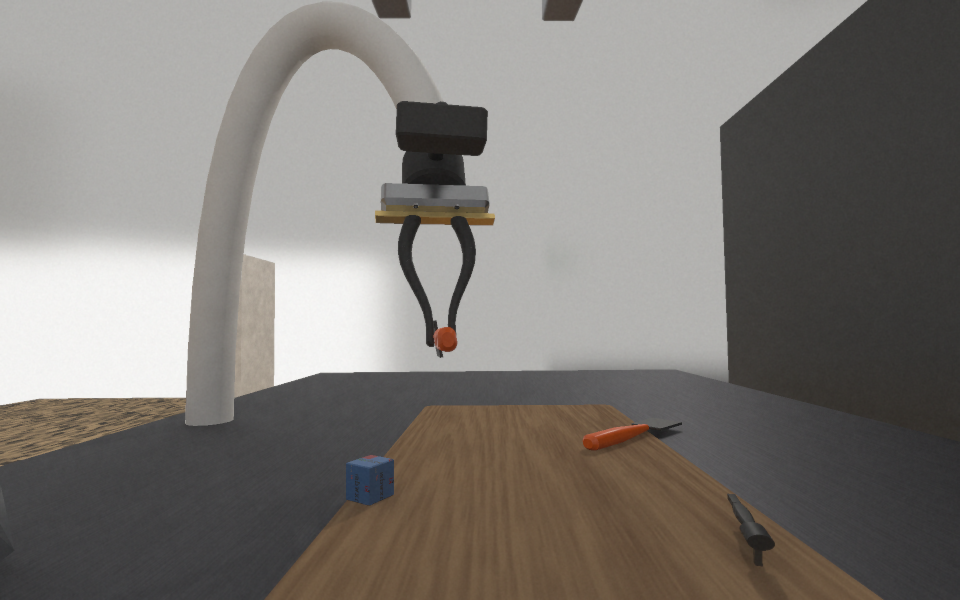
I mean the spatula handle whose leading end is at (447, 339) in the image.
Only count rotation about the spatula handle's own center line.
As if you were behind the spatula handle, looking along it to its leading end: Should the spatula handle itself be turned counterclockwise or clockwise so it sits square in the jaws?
counterclockwise
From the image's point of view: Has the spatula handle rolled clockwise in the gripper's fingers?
no
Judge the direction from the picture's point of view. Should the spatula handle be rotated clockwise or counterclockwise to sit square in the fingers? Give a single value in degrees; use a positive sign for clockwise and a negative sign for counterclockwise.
10
